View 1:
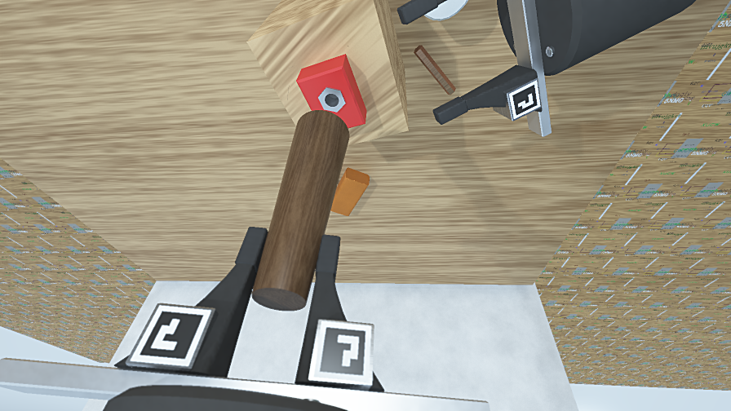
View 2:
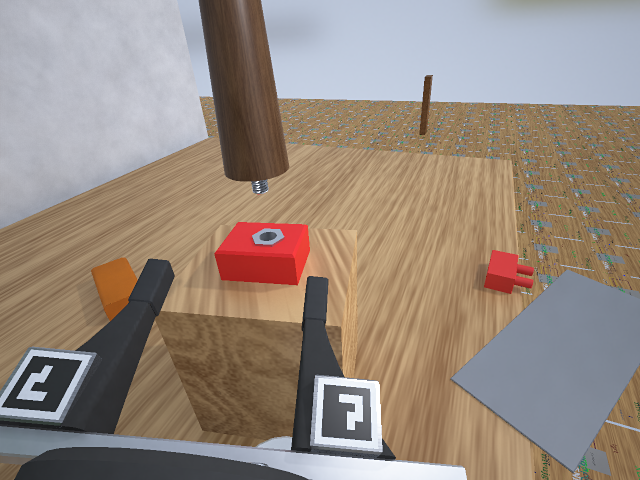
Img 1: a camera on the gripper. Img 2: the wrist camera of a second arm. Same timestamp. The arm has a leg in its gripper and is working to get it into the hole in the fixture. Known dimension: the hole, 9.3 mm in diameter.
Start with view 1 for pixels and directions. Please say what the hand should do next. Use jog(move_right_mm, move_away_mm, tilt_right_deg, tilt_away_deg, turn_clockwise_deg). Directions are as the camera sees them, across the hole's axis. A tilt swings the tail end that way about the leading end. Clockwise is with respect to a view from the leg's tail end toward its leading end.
jog(0.1, 0.0, 0, 0, 0)
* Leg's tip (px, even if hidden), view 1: [325, 122]
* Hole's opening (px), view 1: [331, 100]
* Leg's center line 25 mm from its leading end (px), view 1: [318, 148]
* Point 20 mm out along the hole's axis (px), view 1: [327, 117]
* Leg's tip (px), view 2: [260, 191]
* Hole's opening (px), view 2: [267, 236]
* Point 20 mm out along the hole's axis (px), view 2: [262, 202]
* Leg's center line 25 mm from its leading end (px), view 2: [252, 140]
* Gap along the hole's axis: 25.9 mm
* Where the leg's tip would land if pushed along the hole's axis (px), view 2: [268, 236]
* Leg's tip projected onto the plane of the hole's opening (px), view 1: [331, 100]

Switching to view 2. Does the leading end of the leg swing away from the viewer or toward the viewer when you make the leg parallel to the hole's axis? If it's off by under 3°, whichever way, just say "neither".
neither
